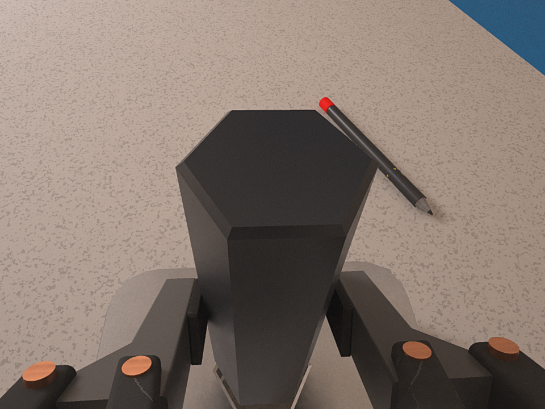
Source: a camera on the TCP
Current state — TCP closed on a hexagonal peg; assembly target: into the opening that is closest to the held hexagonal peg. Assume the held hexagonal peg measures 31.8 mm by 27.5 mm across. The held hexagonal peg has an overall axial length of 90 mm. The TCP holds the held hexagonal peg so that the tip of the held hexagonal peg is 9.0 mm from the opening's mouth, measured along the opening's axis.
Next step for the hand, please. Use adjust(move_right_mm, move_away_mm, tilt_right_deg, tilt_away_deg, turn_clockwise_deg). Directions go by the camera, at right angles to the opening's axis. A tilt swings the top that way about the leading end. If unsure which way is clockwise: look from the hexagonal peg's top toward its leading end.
adjust(-0.2, 0.0, -1, 0, 0)

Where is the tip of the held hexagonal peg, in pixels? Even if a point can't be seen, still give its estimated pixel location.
(263, 359)

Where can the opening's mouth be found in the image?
(262, 367)

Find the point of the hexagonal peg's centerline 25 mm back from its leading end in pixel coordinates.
(265, 328)

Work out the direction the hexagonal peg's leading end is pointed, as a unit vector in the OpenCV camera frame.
[-0.04, 0.65, 0.76]

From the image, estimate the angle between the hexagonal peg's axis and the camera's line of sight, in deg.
18

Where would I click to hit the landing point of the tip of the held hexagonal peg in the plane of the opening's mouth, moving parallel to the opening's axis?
(263, 367)

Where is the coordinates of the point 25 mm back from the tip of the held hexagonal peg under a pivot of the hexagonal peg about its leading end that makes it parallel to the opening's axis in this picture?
(264, 328)
